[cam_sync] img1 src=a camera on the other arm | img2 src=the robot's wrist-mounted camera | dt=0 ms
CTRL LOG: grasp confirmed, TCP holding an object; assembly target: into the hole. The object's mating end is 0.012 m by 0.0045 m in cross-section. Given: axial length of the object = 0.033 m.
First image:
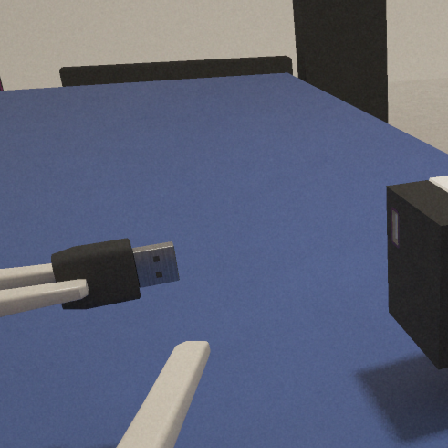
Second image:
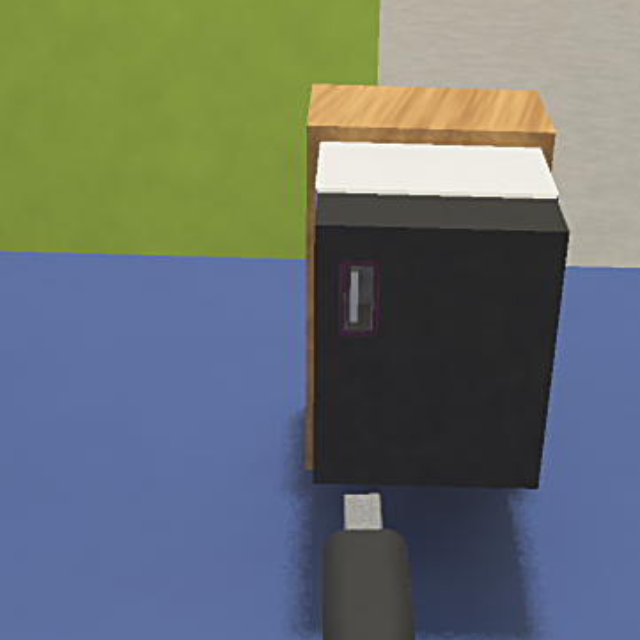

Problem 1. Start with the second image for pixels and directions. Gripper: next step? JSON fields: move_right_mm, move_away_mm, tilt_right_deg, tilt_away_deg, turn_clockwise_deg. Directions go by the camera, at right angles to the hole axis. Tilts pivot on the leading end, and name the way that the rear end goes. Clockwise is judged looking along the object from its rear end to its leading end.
{"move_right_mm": -0.9, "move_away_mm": 1.7, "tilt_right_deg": -2, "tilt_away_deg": 0, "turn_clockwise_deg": 2}
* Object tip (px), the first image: [176, 260]
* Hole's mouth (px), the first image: [395, 227]
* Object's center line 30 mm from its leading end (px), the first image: [70, 279]
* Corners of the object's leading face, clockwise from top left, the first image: [172, 241], [174, 245], [179, 280], [177, 275]
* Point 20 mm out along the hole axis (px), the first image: [343, 236]
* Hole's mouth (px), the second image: [359, 298]
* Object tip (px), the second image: [362, 533]
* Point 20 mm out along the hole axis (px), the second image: [358, 348]
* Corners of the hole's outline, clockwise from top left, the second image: [345, 265], [374, 266], [371, 331], [344, 330]
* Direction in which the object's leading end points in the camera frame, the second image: [-0.03, -0.53, 0.85]
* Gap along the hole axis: 76.2 mm
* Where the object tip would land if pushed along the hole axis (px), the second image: [364, 290]
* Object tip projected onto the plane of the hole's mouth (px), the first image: [396, 224]

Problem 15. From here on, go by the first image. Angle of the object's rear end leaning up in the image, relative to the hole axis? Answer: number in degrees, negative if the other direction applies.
-1
